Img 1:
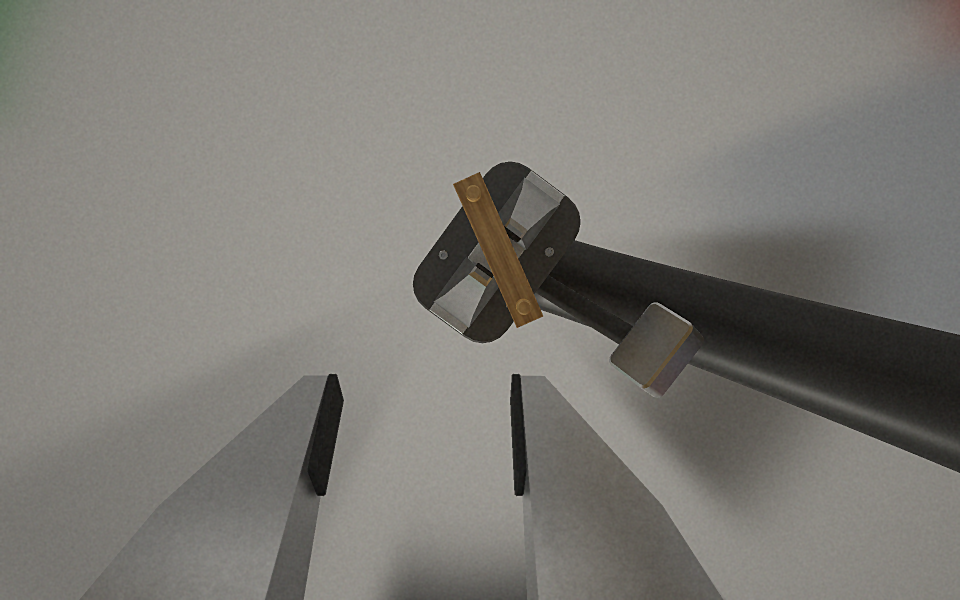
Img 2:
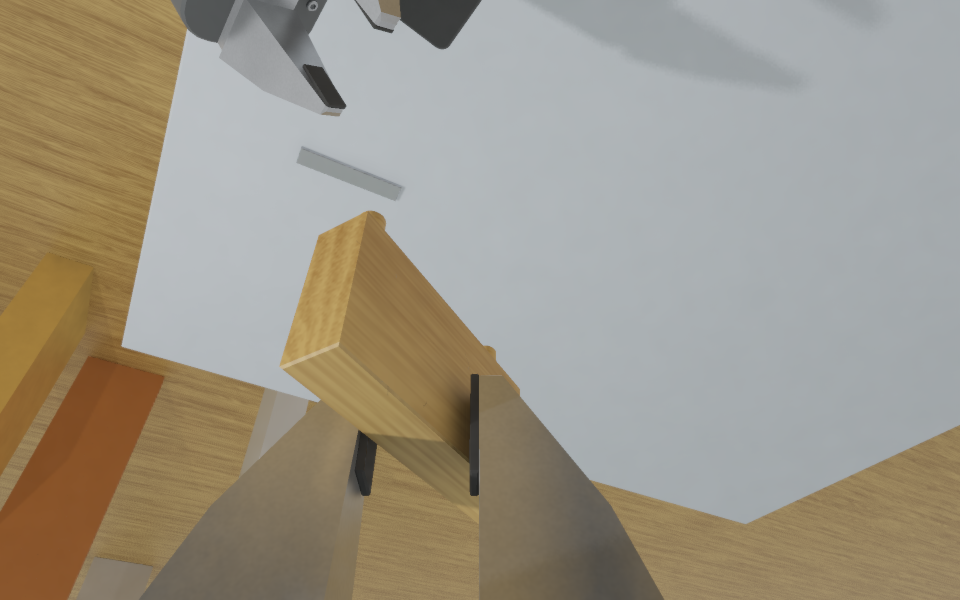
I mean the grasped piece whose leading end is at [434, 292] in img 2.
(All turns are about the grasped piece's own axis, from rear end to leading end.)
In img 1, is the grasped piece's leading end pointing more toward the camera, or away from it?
Toward
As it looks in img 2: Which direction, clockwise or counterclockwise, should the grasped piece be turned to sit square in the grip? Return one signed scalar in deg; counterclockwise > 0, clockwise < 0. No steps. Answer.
-30
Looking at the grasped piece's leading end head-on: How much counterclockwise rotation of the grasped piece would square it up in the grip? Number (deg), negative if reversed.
30
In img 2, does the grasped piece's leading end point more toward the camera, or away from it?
Away
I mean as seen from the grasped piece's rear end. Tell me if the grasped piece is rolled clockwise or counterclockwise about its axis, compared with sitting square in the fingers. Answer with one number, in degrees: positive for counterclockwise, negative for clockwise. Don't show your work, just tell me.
30
